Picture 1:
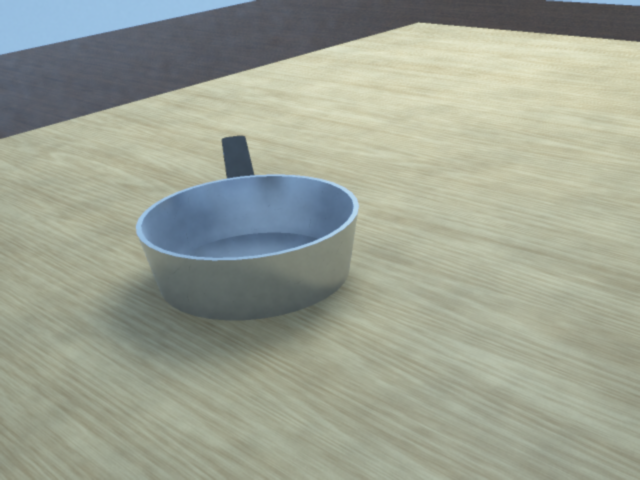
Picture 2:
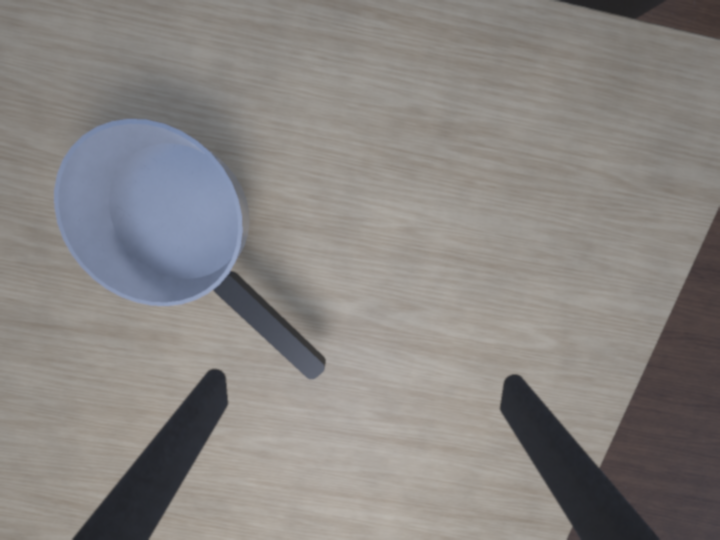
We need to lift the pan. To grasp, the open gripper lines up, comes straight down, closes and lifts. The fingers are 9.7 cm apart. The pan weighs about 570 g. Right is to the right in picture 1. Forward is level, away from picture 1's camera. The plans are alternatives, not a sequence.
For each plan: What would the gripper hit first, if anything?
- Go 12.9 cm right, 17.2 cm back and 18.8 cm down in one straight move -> The pan
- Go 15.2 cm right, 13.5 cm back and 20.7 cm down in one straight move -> The pan
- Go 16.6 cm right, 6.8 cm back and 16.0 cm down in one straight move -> Nothing
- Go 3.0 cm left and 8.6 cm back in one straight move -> Nothing
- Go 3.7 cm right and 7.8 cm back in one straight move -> Nothing
